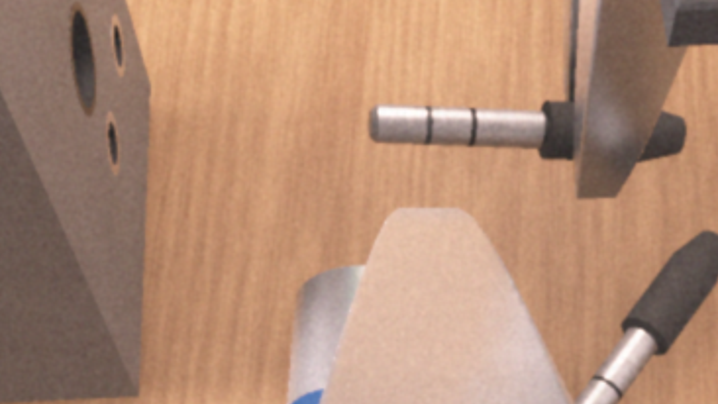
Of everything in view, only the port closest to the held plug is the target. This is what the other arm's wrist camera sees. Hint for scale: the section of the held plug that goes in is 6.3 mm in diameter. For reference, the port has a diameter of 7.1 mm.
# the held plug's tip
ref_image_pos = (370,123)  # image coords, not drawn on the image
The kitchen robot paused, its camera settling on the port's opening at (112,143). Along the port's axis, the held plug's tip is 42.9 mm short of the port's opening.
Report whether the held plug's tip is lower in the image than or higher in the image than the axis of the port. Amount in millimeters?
higher, 1 mm
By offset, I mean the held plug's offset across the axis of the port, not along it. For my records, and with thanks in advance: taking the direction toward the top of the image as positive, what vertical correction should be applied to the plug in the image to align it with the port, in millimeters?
-1 mm
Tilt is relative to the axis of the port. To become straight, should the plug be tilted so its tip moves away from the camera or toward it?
It should be tilted so its tip moves away from the camera.
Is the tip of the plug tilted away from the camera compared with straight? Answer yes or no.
no
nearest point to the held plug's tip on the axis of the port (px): (370,131)
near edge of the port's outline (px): (108,143)
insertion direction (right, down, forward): [-1.00, 0.05, 0.00]
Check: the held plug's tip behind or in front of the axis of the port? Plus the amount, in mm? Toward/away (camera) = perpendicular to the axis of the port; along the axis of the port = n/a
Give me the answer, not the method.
0 mm
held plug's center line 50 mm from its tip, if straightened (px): (671,109)
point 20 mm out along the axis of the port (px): (232,137)
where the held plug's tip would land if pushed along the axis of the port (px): (111,135)
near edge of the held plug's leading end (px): (372,123)
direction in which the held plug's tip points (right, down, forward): [-0.98, 0.01, -0.18]
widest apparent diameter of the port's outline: 44 px
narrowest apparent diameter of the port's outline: 8 px
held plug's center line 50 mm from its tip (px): (656,134)
